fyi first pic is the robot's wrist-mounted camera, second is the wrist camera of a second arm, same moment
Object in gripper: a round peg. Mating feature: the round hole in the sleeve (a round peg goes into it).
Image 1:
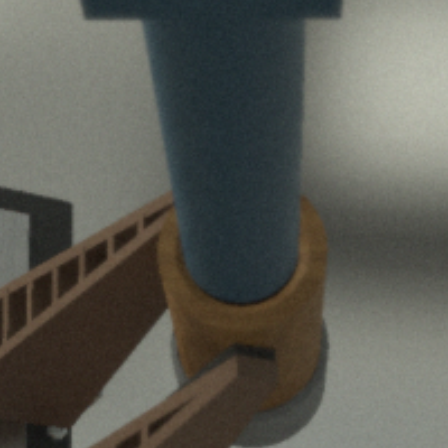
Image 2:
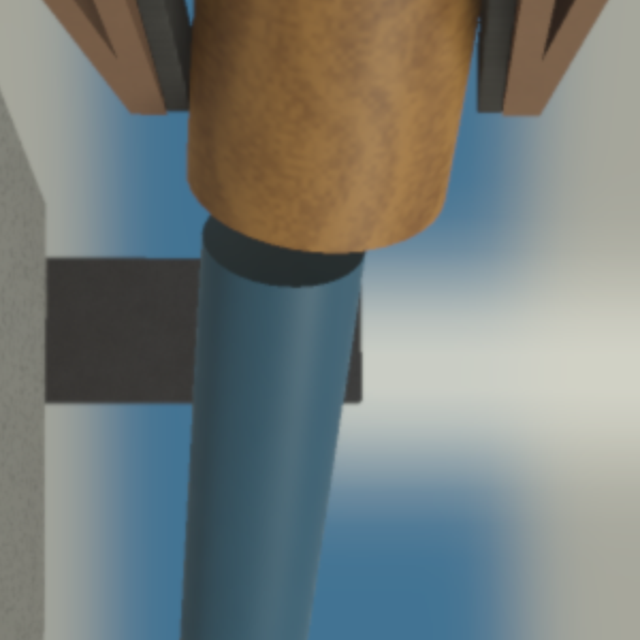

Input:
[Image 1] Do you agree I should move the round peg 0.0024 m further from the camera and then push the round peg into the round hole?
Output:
Yes. It's already straight, so go ahead.
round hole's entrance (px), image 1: [242, 249]
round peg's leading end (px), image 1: [241, 247]
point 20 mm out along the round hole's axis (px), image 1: [238, 195]
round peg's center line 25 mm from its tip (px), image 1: [235, 175]
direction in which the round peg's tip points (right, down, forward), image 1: [0.08, 0.31, 0.95]
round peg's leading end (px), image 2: [284, 238]
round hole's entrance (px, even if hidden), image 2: [316, 178]
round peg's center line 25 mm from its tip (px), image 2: [264, 430]
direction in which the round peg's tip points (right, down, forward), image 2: [0.09, -0.73, -0.68]
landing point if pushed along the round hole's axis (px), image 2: [290, 175]
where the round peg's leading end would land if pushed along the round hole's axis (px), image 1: [242, 265]
